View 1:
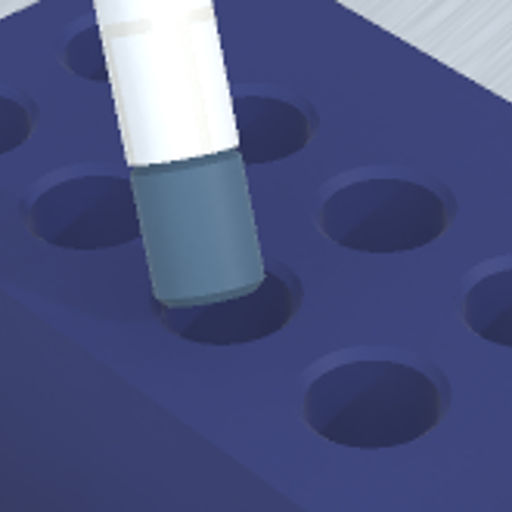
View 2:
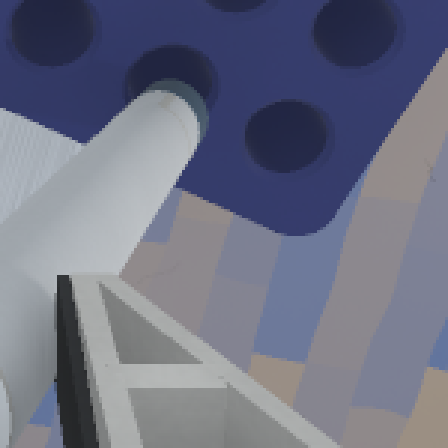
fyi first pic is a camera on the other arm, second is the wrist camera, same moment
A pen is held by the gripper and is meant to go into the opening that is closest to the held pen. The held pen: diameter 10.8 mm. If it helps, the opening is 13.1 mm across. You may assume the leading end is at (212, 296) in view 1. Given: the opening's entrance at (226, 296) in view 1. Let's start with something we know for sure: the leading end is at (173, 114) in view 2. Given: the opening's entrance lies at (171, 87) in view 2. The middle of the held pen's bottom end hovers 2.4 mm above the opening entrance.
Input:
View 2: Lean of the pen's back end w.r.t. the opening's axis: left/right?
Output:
left
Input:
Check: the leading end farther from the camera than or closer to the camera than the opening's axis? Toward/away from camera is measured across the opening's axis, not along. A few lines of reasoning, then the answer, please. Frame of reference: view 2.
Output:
View 2: leading end at (173, 114), opening at (171, 87)
View 1: leading end at (212, 296), opening at (226, 296)
Let g be the gap along the axis, d the offset away from view 2's camera, and s the offset to the right in view 2
s ≈ -1.1 mm
In view 2 it looks 3.9 mm out along the axis: 0.56 g + 0.83 d = 3.9
In view 1 it looks 0.1 mm out along the axis: 0.79 g - 0.61 d - 0.06 s = 0.1
Solving: g = 2.4 mm, d = 3.1 mm
Answer: farther
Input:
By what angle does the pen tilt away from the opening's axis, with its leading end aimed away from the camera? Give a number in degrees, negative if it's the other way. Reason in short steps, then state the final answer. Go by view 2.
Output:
Leading end at (173, 114)
50 mm back along its center line: (120, 179)
If it were straight, that would be at (258, 364)
The difference has a component of 174.3 px closer to the camera
At about 7.28 px/mm, that's 174.3 / 7.28 = 23.9 mm
Its back end leans asin(23.9 / 50) = 29° that way, so its leading end points farther from the camera
Answer: +29
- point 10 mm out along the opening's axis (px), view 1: (220, 213)
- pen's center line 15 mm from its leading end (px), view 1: (181, 142)
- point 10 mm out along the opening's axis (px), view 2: (184, 125)
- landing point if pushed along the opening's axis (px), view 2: (170, 105)
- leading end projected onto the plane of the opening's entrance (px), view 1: (213, 316)
